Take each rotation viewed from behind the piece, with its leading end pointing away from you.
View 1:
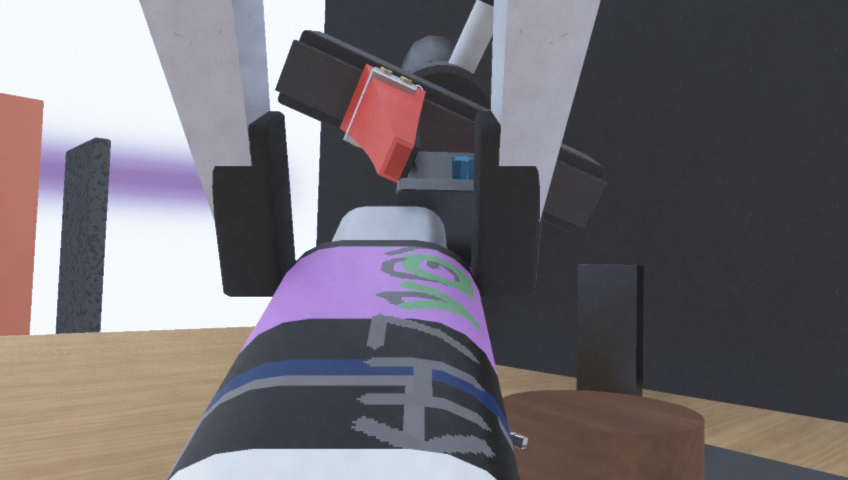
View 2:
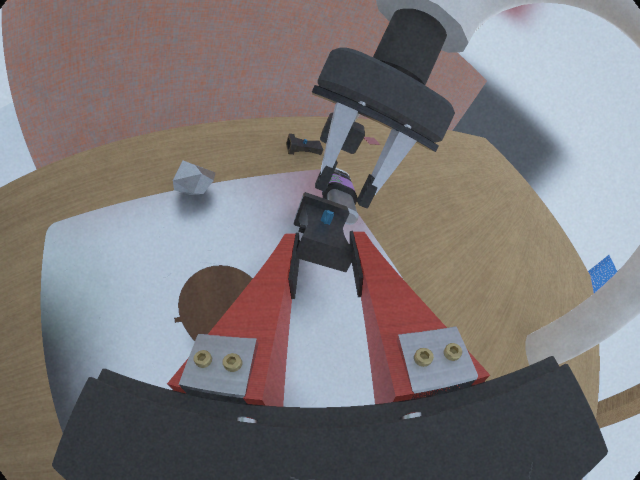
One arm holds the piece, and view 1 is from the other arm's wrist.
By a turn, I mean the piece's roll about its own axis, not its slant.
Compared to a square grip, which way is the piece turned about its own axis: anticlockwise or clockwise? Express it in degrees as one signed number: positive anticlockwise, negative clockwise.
-22.7
